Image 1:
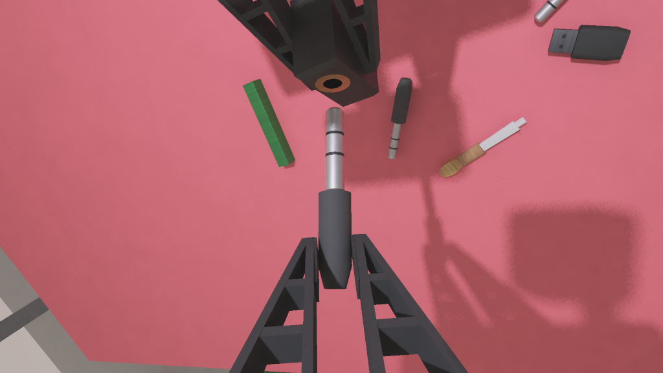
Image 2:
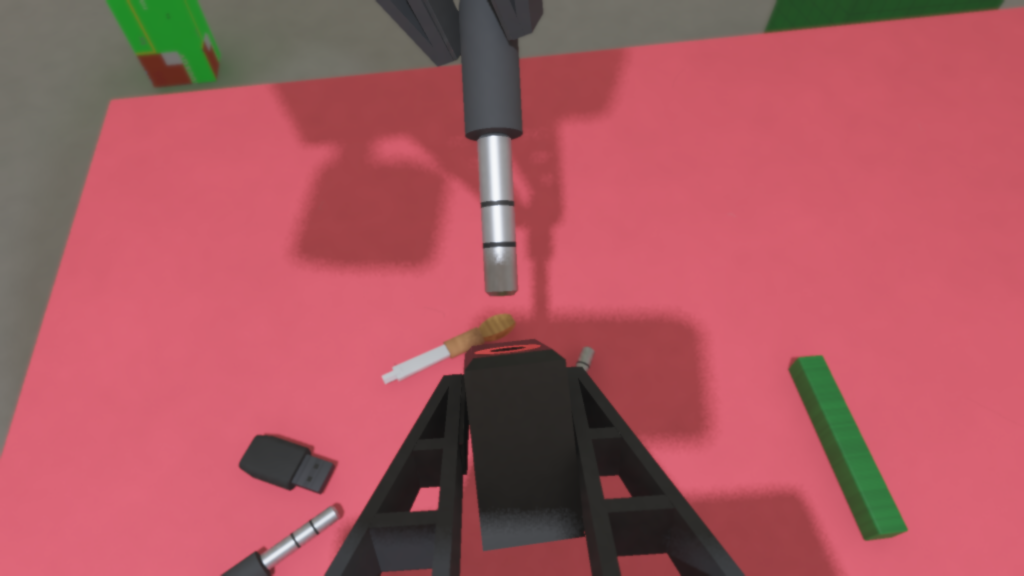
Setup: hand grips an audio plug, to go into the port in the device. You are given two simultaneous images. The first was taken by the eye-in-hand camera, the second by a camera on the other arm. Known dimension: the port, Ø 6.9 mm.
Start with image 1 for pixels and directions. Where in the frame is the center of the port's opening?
(332, 83)
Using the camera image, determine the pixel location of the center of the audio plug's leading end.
(334, 109)
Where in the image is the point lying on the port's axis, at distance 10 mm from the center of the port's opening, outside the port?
(334, 109)
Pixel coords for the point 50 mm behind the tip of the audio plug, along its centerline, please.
(335, 254)
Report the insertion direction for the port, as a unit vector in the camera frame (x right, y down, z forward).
[-0.07, -0.97, 0.22]
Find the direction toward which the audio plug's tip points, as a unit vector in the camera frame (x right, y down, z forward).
[0.00, -0.97, 0.22]
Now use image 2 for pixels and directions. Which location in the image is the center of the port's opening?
(507, 349)
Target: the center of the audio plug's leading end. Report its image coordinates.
(501, 295)
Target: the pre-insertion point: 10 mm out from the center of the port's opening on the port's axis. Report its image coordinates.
(502, 296)
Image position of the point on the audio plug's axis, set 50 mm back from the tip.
(488, 26)
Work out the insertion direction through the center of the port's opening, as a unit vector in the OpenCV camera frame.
[0.11, 0.99, 0.00]
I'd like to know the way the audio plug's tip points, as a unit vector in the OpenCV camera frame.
[0.05, 1.00, 0.03]
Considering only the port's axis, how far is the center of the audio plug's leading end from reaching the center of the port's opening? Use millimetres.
10.1 mm
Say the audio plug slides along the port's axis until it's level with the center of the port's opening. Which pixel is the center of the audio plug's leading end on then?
(507, 349)
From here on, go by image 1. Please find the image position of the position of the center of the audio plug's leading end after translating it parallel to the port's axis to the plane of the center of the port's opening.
(332, 83)
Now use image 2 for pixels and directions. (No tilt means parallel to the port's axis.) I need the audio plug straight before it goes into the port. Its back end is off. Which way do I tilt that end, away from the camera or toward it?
Away from the camera.
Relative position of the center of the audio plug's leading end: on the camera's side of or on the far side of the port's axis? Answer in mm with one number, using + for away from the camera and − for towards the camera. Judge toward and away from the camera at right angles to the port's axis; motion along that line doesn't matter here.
0.0
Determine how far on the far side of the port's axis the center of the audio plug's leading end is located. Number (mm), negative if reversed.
0.0
